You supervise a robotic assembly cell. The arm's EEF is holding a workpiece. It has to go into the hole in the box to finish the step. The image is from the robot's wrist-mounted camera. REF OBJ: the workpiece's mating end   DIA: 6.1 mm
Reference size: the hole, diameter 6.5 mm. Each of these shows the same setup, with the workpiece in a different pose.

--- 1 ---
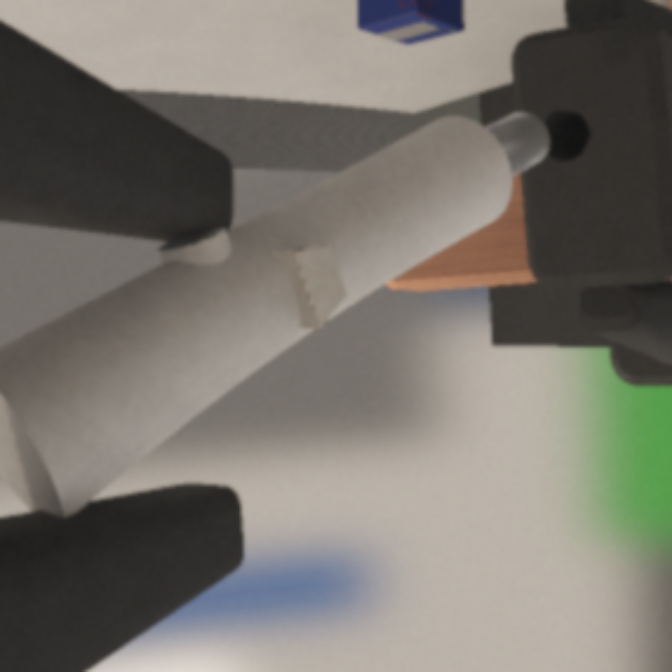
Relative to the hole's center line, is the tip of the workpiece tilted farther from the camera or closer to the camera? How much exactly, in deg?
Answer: Closer, 4°
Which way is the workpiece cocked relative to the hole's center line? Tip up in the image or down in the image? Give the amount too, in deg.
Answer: Up, 20°
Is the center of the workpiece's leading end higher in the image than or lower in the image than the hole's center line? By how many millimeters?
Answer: Lower, 1.2 mm
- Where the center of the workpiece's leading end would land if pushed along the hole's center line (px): (559, 142)
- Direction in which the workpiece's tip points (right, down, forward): [0.49, -0.47, 0.74]
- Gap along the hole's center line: 9.9 mm

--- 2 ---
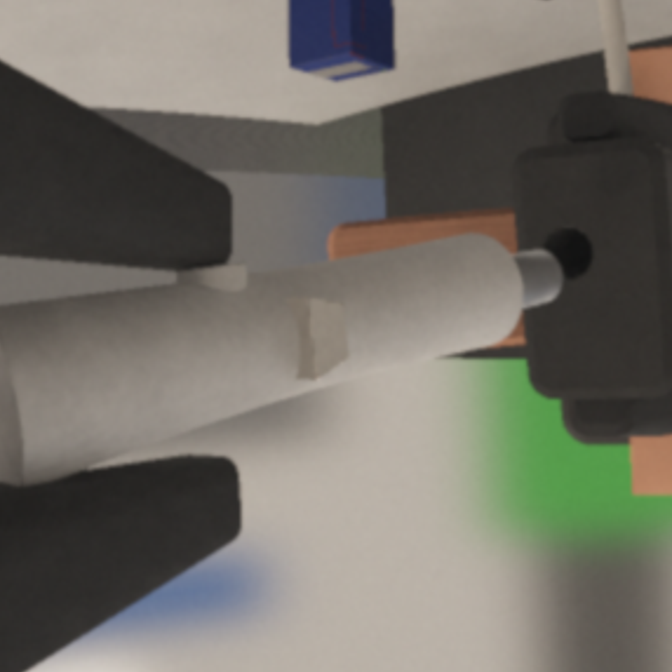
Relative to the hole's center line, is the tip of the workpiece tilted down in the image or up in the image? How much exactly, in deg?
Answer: Up, 2°
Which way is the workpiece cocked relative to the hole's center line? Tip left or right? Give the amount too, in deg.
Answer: Right, 16°
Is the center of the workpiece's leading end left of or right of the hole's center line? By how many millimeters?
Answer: Left, 0.9 mm
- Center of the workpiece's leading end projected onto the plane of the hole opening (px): (560, 269)
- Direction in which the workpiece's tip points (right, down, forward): [0.52, -0.18, 0.83]
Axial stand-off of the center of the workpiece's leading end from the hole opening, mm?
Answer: Hard to tell when looking along the axis: roughly 0 to 11 mm. A side view would settle it.

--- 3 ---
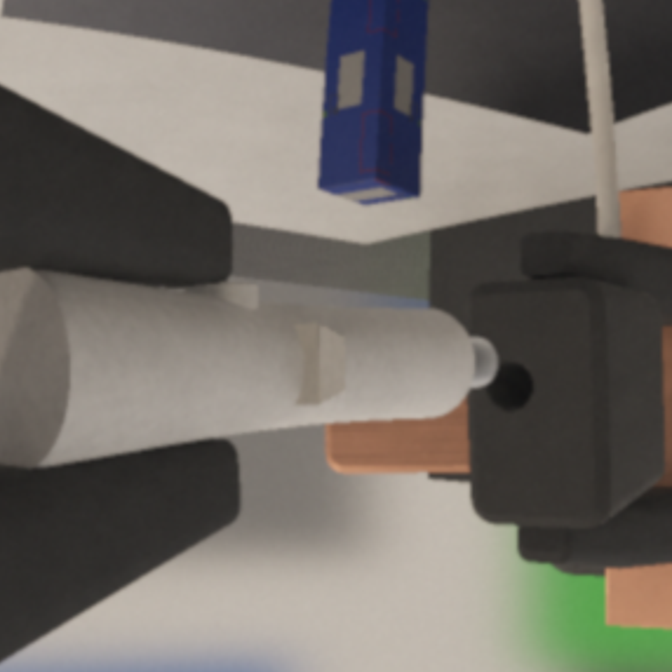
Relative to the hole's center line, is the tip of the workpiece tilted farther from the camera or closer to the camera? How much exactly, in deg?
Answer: Closer, 1°
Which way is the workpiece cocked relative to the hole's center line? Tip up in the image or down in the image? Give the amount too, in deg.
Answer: Down, 1°
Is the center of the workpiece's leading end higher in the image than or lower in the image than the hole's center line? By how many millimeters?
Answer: Higher, 3.4 mm
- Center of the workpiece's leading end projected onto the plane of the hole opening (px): (504, 360)
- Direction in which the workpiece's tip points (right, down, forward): [0.34, 0.00, 0.94]
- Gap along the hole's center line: 9.3 mm
